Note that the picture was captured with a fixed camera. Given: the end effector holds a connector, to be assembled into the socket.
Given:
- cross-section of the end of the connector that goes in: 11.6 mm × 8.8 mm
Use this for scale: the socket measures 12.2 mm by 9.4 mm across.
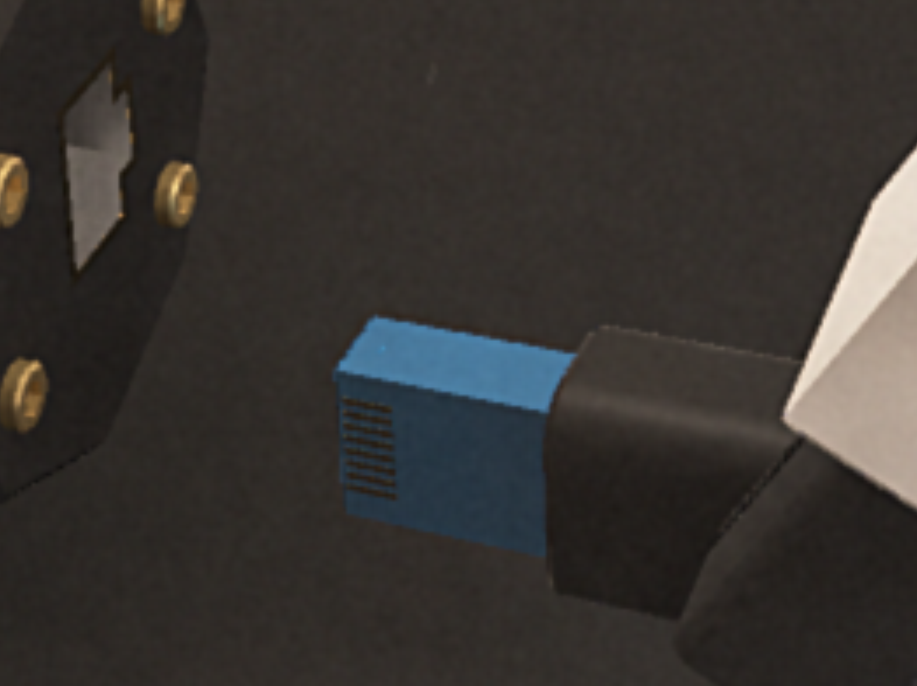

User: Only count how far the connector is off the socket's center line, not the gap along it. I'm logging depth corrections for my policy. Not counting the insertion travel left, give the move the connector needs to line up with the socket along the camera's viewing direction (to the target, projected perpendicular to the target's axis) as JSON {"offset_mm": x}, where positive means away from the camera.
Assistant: {"offset_mm": -10}
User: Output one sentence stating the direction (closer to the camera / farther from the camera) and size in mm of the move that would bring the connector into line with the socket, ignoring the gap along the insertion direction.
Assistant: Move it 10 mm closer to the camera.
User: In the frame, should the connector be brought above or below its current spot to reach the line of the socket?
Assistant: Above
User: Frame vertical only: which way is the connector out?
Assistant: Toward the bottom
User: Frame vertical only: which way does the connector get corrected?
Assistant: Toward the top
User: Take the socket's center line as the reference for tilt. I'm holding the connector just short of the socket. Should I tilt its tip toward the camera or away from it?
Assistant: Toward the camera.
